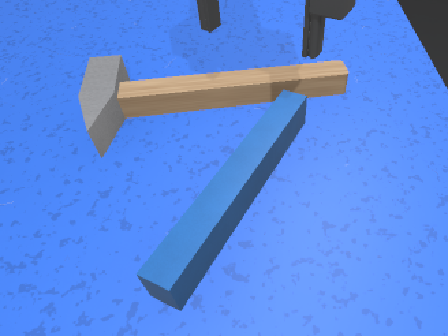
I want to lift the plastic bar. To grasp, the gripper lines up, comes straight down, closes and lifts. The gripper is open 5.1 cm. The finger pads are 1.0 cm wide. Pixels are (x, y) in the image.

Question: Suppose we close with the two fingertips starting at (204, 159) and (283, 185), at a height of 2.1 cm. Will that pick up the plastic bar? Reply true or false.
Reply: true
